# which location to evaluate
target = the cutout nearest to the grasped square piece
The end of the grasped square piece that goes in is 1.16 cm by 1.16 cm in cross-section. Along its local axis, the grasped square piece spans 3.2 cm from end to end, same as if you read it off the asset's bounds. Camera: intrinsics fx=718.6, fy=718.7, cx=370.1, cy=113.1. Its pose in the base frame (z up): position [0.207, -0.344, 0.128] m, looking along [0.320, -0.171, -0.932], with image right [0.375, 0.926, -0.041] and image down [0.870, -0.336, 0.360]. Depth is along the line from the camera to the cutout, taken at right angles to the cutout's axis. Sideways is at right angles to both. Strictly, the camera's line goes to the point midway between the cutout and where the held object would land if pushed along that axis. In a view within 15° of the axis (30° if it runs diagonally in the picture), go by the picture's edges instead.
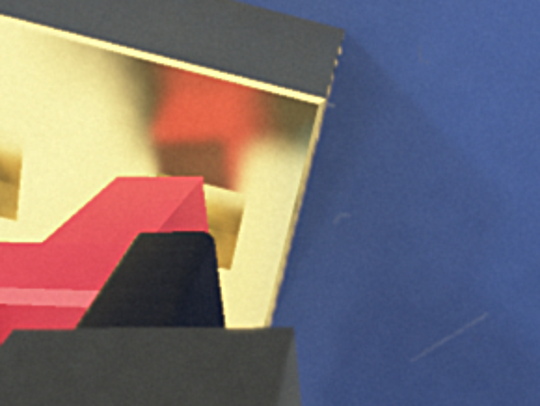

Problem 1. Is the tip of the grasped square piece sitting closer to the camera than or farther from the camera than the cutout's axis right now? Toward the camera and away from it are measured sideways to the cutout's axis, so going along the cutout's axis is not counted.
Closer
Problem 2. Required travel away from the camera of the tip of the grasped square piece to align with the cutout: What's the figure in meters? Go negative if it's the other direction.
0.0032
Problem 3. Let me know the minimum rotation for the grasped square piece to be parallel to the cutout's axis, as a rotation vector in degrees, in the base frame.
[-3, 4, 0]
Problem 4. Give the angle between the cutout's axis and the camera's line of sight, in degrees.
34 degrees
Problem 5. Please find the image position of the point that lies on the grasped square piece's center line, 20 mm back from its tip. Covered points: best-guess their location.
(94, 298)
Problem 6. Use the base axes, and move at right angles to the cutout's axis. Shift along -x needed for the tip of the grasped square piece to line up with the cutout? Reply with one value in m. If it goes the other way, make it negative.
-0.0050
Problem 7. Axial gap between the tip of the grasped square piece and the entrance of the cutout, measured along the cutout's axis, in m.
0.0065 m
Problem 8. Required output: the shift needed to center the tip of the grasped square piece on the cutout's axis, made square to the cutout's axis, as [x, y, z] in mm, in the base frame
[5.0, -0.2, 0.0]
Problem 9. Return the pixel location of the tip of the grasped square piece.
(166, 215)
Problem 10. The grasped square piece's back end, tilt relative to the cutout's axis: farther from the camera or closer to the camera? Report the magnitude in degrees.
0 degrees
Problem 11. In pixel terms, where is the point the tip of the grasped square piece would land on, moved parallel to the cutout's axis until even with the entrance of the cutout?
(180, 193)
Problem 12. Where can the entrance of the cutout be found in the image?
(195, 222)
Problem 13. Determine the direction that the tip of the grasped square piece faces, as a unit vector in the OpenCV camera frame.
[0.11, -0.31, 0.94]
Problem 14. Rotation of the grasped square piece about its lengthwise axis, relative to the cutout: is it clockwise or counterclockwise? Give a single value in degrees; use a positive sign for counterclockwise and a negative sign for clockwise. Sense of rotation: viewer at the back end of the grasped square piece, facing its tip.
17
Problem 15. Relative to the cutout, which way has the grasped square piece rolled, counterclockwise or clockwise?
Counterclockwise
